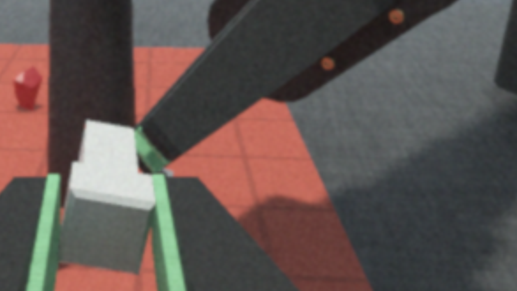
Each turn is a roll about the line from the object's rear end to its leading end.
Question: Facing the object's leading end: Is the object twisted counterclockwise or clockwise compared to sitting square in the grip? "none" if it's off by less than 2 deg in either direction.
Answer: Counterclockwise

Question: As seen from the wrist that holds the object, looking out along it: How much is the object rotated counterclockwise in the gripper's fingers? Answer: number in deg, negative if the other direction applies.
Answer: -11

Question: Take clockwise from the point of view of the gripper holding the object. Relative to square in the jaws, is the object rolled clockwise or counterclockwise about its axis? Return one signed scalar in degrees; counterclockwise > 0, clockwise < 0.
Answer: -11

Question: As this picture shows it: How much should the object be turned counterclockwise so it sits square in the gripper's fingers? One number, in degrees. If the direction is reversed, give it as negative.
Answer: 11
